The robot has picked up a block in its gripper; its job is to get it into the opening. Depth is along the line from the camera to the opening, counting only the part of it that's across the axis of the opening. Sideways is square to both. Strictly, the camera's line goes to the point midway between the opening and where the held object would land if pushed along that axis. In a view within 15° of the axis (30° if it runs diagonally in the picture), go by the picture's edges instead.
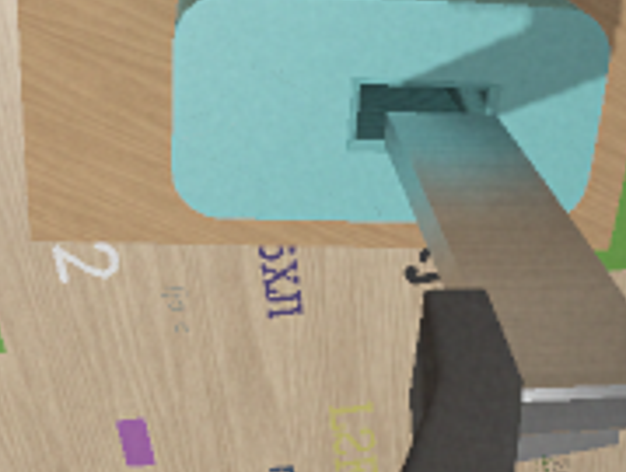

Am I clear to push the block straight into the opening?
Yes. It's lined up and straight, so slide it straight in.
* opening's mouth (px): (424, 117)
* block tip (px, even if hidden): (439, 127)
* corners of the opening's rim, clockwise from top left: (361, 87), (491, 92), (483, 147), (356, 143)
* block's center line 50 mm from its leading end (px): (509, 251)
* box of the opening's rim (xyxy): [356, 87, 491, 147]
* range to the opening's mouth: 20.3 cm
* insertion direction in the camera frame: [0.00, -0.45, 0.89]
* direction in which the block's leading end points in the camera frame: [0.00, -0.45, 0.89]
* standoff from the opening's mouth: 10.6 mm
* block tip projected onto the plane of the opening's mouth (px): (428, 108)
